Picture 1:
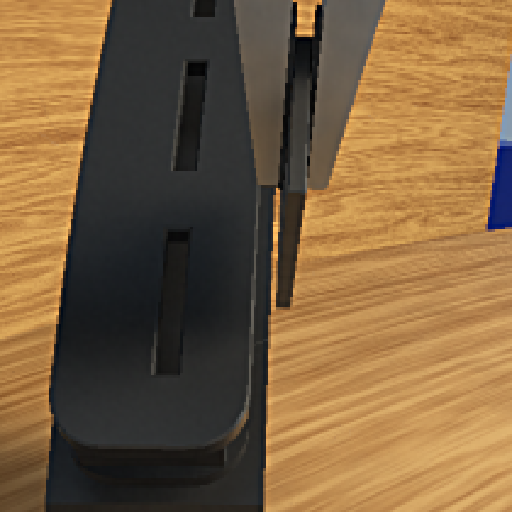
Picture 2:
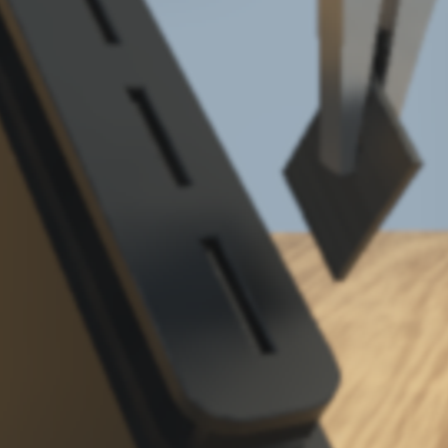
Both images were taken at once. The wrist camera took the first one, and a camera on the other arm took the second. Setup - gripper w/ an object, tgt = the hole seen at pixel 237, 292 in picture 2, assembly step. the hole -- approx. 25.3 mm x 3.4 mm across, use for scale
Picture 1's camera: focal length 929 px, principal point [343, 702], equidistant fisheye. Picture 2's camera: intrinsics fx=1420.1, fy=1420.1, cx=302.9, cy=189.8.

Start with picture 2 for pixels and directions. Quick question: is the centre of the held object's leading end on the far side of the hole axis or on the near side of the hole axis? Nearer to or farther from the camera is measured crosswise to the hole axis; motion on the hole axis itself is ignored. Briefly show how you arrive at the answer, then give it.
Picture 2: leading end at [311, 226], hole at [237, 292]
Picture 1: leading end at [285, 236], hole at [171, 297]
Let g be the gap along the axis, d the offset away from picture 2's camera, and s the offset to the right in picture 2
s ≈ 6.2 mm
In picture 2 it looks 15.9 mm out along the axis: 0.7 g + 0.71 d - 0.01 s = 15.9
In picture 1 it looks 17.2 mm across the axis (right is positive): 0.8 d + 0.6 s = 17.2
Solving: g = 5.7 mm, d = 16.8 mm
Answer: Far side
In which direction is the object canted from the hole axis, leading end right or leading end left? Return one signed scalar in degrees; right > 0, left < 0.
-3
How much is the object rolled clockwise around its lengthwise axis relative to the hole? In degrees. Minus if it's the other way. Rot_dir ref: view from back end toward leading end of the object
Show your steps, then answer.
Across its leading end, its midline runs from [285, 172] to [338, 282]
Matched to the hole, that would run from [285, 172] to [338, 282]
So it's rolled about 0°
Answer: 0
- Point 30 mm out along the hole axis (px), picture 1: [159, 176]
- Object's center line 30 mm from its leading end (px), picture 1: [299, 118]
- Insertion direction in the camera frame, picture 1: [-0.11, 0.09, 0.99]
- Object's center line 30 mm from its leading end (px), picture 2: [382, 112]
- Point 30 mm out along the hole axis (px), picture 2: [298, 168]
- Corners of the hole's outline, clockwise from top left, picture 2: [200, 237], [217, 235], [276, 351], [258, 354]
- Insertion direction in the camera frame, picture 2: [-0.34, 0.68, 0.65]
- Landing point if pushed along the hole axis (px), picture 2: [300, 247]
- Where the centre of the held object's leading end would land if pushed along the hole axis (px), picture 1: [283, 256]
